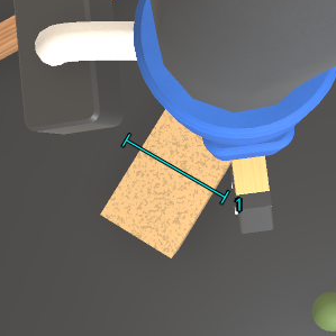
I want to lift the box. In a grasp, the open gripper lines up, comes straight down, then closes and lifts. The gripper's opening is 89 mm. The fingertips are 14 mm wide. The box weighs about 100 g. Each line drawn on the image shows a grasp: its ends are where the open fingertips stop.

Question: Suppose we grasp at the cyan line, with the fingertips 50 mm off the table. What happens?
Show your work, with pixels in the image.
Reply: Open fingertips: (126, 140) and (225, 197)
Way in: clear.
The fingers overlap it by 3 mm from their tips.
Width at the pads: 63 mm
Once gripped, the pads press on it head-on.
Weight: about 100 g
Center of mass: (179, 170), 1 mm horizontally from the middle of where it's gripped
The pads can hold that.
Answer: It's held firmly, and lifts cleanly.
